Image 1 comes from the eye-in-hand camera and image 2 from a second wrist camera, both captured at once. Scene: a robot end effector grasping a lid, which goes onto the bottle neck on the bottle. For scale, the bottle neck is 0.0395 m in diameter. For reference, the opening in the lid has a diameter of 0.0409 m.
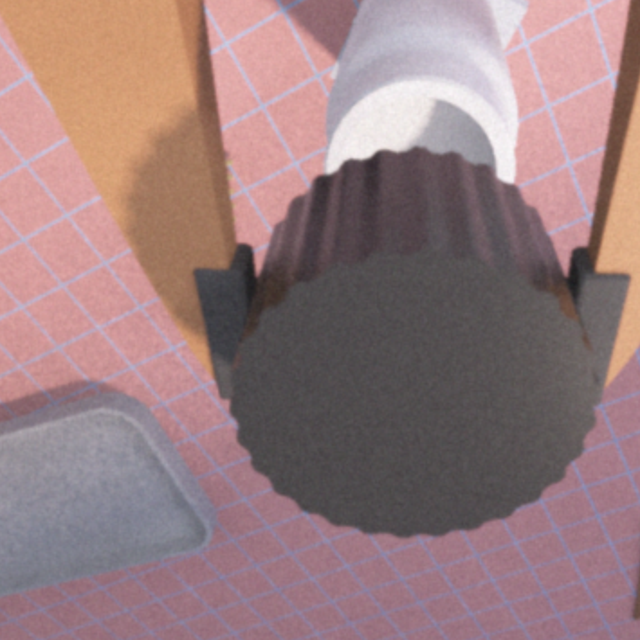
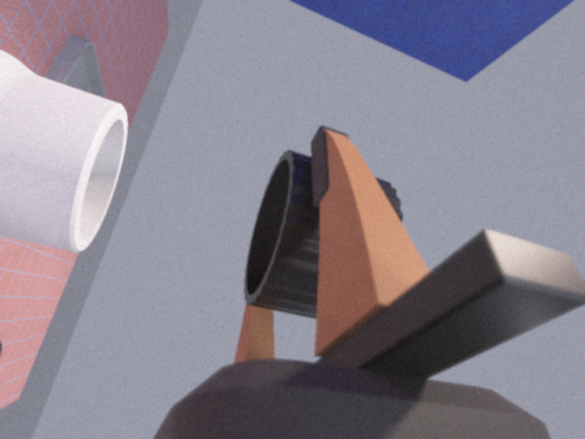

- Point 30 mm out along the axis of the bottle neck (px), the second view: [217, 211]
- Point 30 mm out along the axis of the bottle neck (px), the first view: [414, 246]
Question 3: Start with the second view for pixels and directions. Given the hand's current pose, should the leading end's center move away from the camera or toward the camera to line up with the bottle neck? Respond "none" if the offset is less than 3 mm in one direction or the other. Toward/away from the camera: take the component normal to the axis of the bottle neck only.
none
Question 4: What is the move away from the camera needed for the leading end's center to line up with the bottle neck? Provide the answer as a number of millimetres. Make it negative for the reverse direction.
-1
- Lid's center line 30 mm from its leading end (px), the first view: [413, 410]
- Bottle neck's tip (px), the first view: [418, 177]
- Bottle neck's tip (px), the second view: [104, 179]
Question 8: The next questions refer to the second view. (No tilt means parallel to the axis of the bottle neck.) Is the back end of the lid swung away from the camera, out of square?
No
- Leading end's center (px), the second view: [265, 226]
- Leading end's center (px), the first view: [409, 292]
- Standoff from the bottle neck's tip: 45 mm
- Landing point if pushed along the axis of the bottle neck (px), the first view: [415, 178]
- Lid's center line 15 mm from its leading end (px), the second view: [312, 238]
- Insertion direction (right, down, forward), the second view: [-0.92, -0.27, -0.29]
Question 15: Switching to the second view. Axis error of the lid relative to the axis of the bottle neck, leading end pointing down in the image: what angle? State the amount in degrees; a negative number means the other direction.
1
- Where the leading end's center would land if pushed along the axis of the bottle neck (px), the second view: [104, 180]
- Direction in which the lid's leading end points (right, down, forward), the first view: [0.00, -0.63, 0.77]
